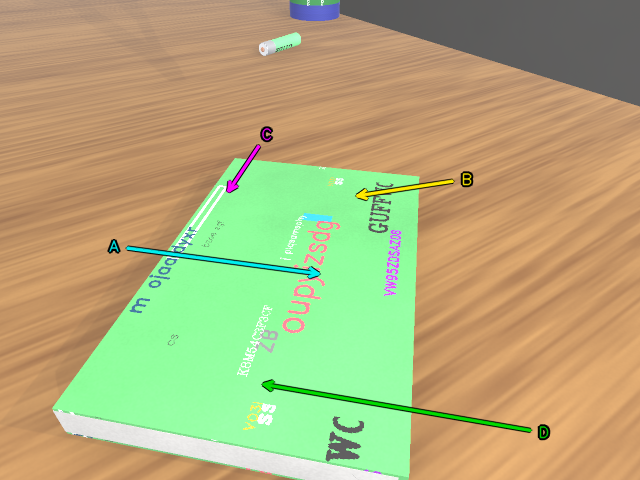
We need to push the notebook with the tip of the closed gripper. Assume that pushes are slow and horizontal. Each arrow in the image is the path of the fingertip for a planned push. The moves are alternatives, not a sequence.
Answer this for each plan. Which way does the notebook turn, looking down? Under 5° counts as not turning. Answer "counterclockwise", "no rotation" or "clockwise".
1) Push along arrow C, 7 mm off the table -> counterclockwise
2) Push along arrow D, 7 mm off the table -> clockwise
